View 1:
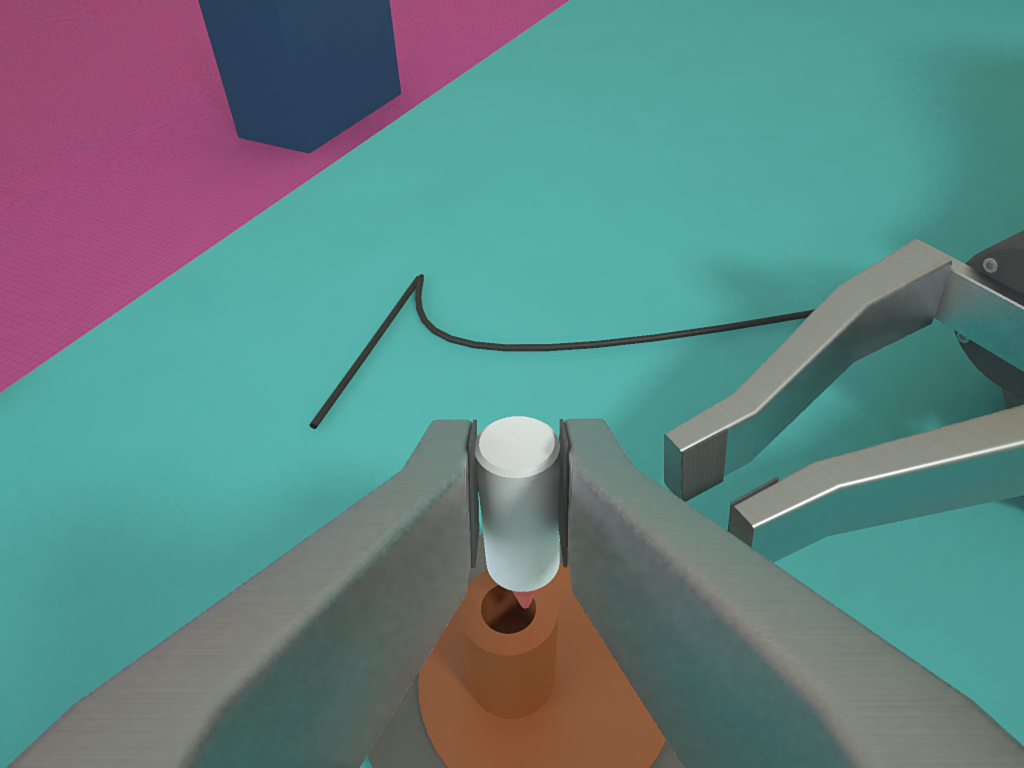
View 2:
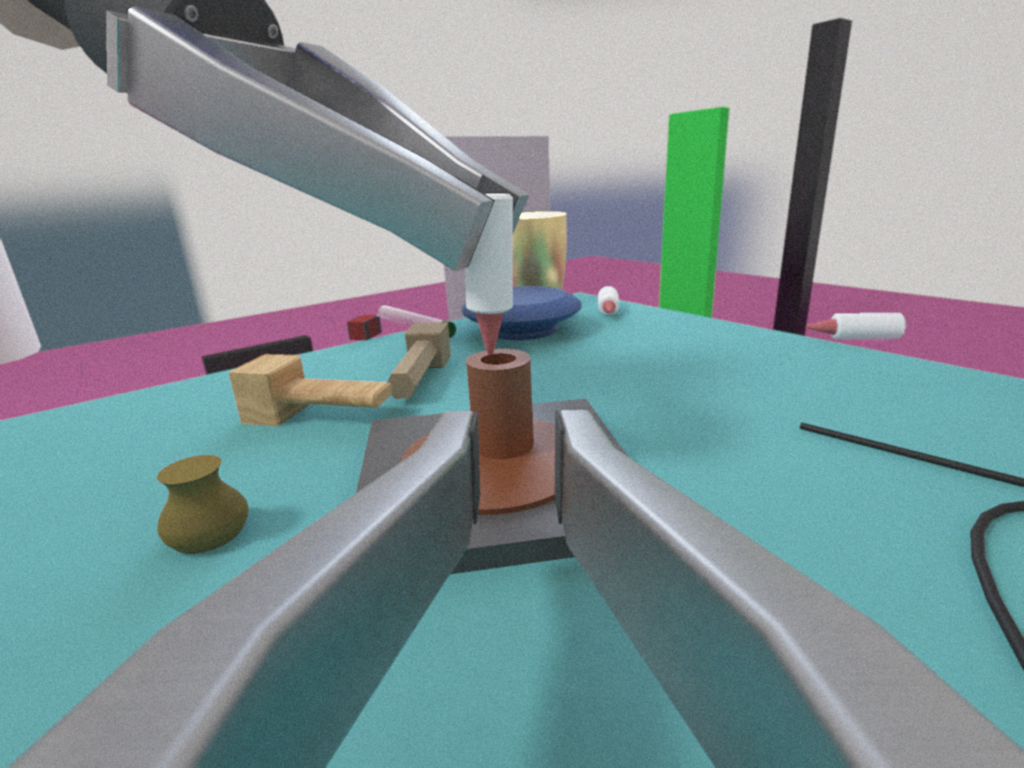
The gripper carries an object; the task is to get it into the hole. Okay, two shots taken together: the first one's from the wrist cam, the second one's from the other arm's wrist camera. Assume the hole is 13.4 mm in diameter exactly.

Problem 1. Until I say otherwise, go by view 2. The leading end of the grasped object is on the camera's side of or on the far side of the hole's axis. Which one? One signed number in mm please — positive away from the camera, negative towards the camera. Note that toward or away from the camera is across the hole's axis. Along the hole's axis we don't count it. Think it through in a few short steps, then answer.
View 2: tip at x=490, y=353, hole at x=498, y=358
View 1: tip at x=525, y=604, hole at x=508, y=607
Let g be the gap along the axis, d the offset away from view 2's camera, and s the offset to the right in view 2
s ≈ -2.8 mm
In view 2 it looks 2.1 mm out along the axis: 0.95 g + 0.32 d = 2.1
In view 1 it looks 4.0 mm across the axis (right is positive): -0.89 d - 0.45 s = 4.0
Solving: g = 3.2 mm, d = -3.1 mm
Answer: -3.1
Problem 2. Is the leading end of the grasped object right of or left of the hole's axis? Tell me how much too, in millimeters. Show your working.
Tip at x=490, y=353, hole at x=498, y=358
Gap along the axis ≈ 3.2 mm
Pushed straight in, it lands at x=490, y=362
Its miss has a component of 7.7 px left
Scale that way ≈ 2.72 px/mm
Offset = 7.7 / 2.72 = 2.8 mm
Answer: left, 2.8 mm
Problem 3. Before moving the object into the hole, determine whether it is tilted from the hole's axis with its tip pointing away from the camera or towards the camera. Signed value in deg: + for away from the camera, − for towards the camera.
0
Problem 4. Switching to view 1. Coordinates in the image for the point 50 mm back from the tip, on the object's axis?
x=517, y=458
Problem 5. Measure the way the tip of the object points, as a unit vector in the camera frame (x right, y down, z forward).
[0.04, 0.76, 0.65]
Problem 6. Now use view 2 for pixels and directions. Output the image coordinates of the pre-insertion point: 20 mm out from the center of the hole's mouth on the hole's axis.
x=495, y=305
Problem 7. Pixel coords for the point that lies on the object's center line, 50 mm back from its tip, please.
x=488, y=209
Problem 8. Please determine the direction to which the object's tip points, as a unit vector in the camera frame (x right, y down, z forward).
[0.00, 0.93, 0.36]
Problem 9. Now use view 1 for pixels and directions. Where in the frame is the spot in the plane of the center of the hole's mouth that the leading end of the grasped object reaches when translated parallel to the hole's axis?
x=525, y=611
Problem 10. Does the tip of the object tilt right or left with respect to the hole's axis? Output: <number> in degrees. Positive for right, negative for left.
1
